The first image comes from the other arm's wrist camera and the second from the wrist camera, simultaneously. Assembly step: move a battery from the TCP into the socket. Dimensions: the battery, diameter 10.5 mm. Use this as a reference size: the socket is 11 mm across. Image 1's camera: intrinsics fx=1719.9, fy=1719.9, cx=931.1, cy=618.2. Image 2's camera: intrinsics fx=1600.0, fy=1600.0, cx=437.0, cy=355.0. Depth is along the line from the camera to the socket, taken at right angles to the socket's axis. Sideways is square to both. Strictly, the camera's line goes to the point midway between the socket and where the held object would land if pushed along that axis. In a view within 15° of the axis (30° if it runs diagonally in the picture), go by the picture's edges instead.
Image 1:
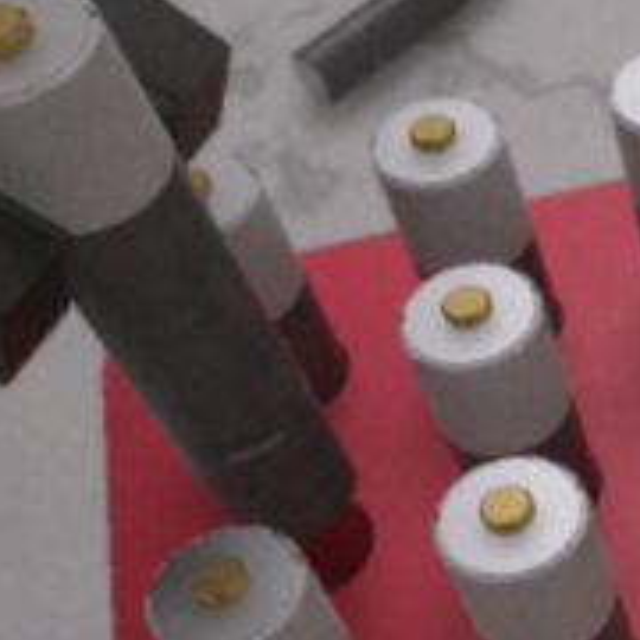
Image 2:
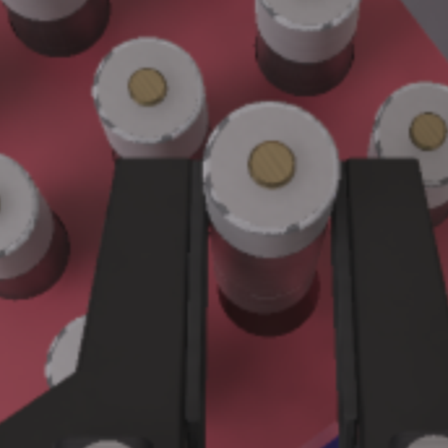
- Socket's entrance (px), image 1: [307, 545]
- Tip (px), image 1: [291, 493]
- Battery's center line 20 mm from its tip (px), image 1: [184, 322]
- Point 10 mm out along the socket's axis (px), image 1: [263, 472]
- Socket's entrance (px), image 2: [268, 286]
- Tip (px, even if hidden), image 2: [264, 264]
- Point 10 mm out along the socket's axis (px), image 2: [268, 270]
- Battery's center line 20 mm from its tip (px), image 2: [267, 227]
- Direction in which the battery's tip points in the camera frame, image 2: [-0.12, 0.11, 0.99]
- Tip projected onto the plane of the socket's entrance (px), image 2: [264, 276]
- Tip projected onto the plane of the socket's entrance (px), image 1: [322, 545]

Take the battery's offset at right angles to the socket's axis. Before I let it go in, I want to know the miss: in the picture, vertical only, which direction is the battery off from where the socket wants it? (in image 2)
Up

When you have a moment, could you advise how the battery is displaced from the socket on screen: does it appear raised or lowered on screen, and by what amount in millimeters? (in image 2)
Raised, 1 mm

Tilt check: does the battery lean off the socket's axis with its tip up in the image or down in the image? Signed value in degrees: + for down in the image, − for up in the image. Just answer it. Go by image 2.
-1

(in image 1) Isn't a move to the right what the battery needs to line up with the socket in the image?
No

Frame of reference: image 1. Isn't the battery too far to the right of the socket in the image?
Yes
